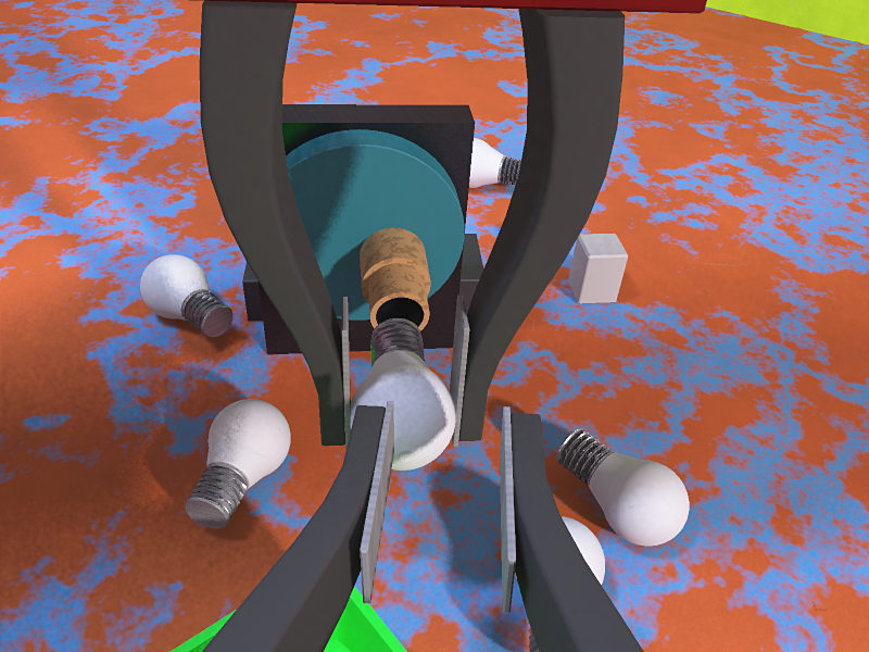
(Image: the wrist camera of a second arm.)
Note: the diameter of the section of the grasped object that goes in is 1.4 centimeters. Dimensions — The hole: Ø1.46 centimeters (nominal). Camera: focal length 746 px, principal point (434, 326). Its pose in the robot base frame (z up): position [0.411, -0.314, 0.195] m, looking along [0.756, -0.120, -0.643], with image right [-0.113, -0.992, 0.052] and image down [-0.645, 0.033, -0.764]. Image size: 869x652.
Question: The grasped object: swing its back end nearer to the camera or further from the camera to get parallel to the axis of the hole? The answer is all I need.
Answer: Further
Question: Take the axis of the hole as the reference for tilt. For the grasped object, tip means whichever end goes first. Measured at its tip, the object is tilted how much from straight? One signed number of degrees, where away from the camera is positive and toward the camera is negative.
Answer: +2°
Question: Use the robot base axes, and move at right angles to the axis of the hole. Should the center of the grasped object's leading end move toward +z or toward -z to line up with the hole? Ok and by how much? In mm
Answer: 11.4 mm -z
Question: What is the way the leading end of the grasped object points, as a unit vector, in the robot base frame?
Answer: [1.00, -0.02, -0.04]
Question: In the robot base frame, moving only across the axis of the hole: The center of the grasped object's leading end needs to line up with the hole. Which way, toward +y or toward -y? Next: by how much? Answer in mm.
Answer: 3.0 mm -y
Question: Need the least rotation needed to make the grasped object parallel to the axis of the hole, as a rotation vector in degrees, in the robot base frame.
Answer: [0, -2, 1]
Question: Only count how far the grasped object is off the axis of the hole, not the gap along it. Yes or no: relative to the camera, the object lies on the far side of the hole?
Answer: No
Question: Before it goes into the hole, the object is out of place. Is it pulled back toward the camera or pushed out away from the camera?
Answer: Pulled back
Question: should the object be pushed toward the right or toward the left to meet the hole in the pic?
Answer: toward the right
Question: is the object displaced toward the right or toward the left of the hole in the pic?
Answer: toward the left
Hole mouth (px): (400, 316)
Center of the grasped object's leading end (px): (396, 337)
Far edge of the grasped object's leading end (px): (398, 355)
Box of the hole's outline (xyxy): [376, 297, 423, 334]
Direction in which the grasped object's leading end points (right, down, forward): [-0.09, -0.62, 0.78]
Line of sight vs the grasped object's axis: 39 deg
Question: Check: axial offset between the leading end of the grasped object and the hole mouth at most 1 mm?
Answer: No
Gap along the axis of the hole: 22.6 mm
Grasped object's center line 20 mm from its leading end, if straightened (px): (402, 389)
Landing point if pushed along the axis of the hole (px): (390, 286)
